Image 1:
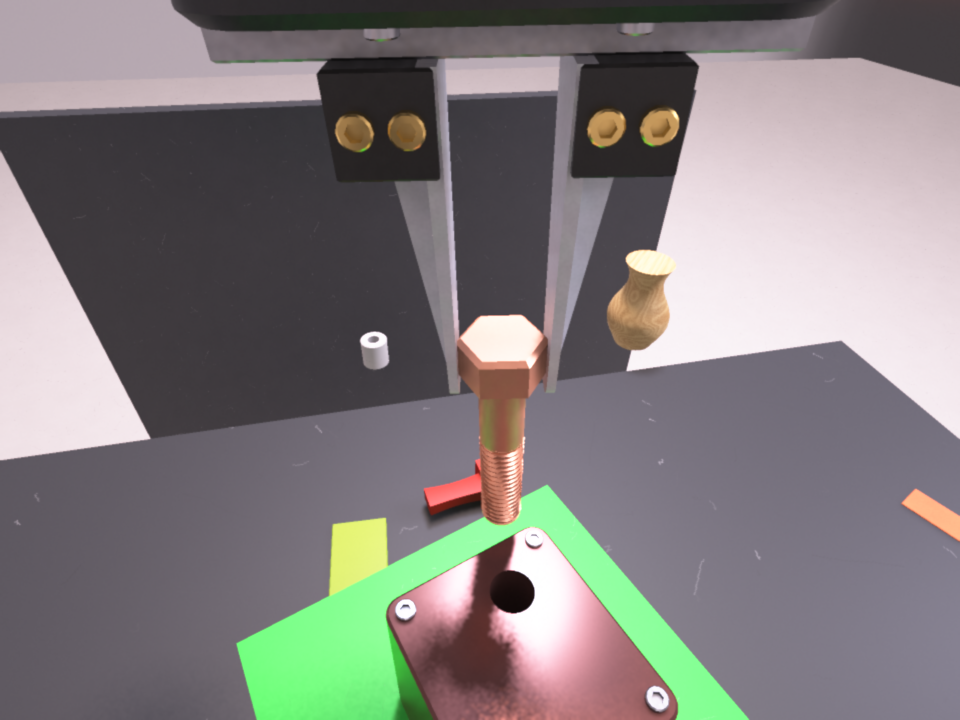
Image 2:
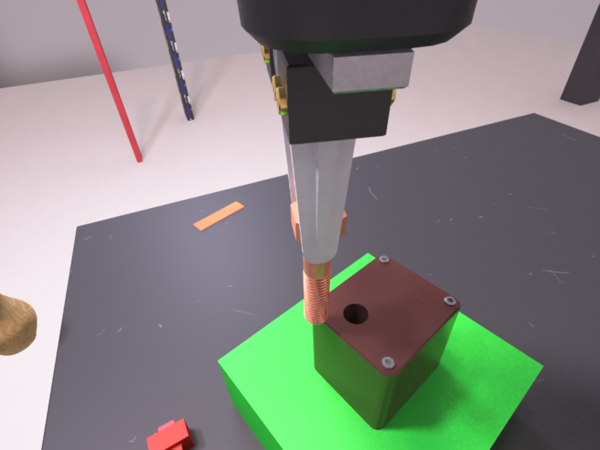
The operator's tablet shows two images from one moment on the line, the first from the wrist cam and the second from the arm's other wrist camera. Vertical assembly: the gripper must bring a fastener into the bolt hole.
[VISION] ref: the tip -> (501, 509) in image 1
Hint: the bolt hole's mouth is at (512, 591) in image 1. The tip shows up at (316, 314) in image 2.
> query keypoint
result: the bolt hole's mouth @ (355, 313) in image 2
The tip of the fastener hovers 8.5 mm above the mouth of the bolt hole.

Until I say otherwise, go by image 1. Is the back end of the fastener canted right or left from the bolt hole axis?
Left

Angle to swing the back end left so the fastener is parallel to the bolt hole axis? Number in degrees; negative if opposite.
-2

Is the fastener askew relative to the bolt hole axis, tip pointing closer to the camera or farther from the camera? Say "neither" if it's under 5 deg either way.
neither

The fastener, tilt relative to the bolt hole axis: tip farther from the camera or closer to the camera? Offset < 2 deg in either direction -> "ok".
ok

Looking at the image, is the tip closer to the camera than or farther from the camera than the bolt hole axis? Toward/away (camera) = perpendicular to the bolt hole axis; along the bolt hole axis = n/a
Farther

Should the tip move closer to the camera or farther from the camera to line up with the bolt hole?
Closer

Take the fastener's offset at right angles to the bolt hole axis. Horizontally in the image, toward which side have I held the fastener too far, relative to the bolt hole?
The left.

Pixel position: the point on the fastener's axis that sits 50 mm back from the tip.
(502, 389)

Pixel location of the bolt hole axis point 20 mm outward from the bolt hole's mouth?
(517, 551)

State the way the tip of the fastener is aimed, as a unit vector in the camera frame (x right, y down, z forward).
[0.02, 0.76, 0.65]

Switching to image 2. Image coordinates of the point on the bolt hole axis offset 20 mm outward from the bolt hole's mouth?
(358, 287)

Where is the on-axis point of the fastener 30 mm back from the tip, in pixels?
(317, 273)

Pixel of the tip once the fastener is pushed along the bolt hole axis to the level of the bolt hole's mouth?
(316, 325)

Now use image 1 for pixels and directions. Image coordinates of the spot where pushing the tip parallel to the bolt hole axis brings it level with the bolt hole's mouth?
(499, 525)
